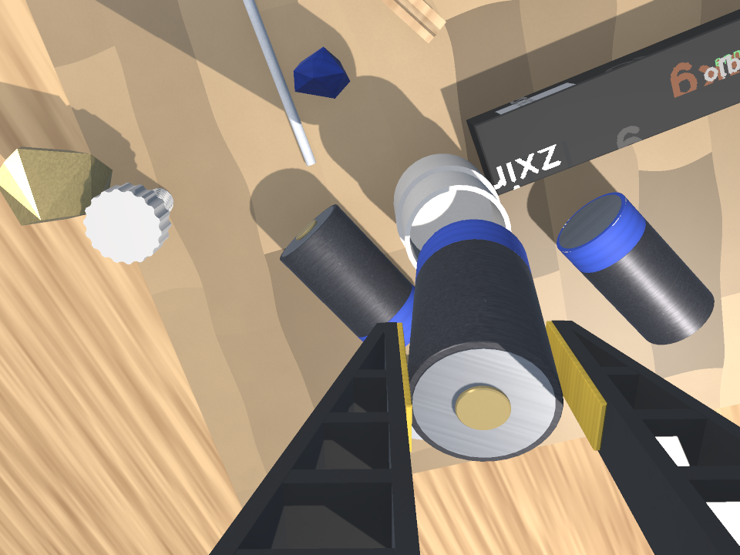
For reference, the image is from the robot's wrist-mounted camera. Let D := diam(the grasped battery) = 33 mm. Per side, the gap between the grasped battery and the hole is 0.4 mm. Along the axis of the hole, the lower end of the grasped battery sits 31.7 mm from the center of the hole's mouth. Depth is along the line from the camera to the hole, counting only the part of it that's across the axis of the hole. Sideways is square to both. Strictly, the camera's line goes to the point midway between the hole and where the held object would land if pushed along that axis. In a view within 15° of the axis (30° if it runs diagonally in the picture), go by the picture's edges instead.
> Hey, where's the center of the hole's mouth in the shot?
[458, 237]
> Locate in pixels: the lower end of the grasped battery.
[471, 269]
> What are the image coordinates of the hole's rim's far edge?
[476, 278]
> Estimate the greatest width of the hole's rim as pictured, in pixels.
98
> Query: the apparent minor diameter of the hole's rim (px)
91
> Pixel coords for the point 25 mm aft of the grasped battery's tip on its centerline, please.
[475, 314]
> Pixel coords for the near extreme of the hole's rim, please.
[438, 195]
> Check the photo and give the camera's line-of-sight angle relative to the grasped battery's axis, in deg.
28
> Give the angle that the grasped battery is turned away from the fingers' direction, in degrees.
11
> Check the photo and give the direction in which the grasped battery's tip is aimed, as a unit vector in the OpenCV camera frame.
[0.12, -0.49, 0.87]
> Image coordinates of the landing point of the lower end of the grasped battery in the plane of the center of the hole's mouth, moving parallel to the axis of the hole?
[457, 238]
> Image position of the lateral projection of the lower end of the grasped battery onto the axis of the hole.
[472, 268]
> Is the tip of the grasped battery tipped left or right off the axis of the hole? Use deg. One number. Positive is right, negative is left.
9
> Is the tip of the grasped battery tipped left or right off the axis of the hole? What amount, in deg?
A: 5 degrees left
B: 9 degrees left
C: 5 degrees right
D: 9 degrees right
D
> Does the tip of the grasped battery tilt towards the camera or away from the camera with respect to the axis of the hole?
towards
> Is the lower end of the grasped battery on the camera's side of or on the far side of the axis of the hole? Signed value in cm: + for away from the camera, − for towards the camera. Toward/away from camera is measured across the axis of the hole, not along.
0.02
